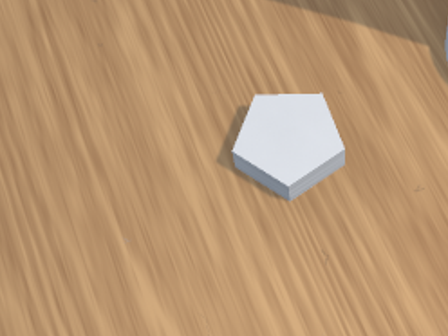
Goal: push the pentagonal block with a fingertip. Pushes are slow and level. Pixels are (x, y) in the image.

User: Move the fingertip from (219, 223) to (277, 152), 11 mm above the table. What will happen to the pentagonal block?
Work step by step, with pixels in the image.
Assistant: In the image, it goes mostly up.
The center of mass is at (289, 142).
The push's line passes through the center of mass.
Pushing up, through the center of mass, slides it with almost no turn.
Answer: It slides along with almost no turn.
